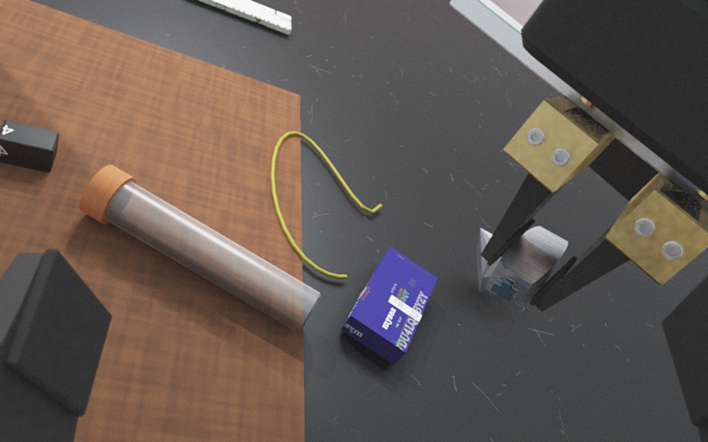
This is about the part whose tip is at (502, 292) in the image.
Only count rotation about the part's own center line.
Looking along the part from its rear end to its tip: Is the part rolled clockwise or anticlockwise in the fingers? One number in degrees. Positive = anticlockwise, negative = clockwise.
-13
